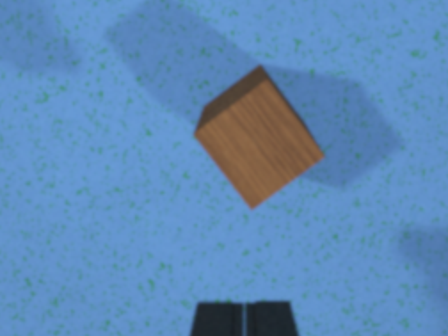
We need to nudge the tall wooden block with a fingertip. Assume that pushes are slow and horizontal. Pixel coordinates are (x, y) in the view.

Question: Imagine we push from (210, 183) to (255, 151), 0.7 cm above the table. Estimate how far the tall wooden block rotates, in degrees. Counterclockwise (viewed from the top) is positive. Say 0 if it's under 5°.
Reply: 41

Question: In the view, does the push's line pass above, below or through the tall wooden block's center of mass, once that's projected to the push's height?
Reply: Below it

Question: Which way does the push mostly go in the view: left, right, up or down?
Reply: right
